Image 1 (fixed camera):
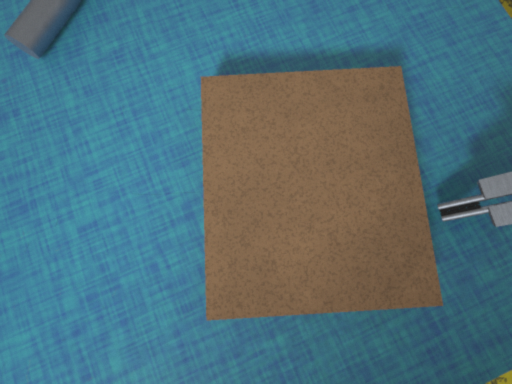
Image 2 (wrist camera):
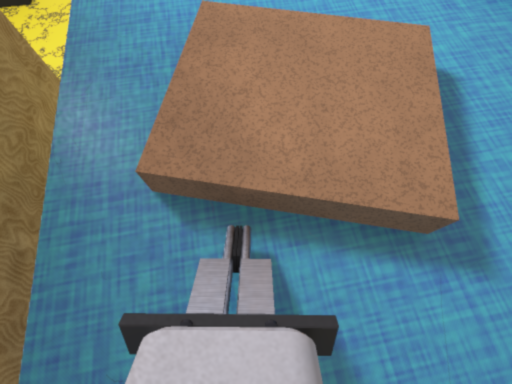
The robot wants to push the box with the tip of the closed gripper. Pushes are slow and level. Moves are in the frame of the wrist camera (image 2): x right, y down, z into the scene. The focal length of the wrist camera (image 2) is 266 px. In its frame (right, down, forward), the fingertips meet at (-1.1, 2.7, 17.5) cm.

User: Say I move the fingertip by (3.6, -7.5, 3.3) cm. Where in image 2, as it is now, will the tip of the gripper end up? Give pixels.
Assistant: (287, 130)

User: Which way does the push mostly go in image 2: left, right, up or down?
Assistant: up

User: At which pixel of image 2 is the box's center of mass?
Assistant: (300, 102)

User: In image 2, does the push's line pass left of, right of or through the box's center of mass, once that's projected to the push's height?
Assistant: Through it

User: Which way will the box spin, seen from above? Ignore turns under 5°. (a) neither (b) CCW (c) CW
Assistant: a

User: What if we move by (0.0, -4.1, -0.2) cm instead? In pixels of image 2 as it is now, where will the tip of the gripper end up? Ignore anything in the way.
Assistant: (239, 170)
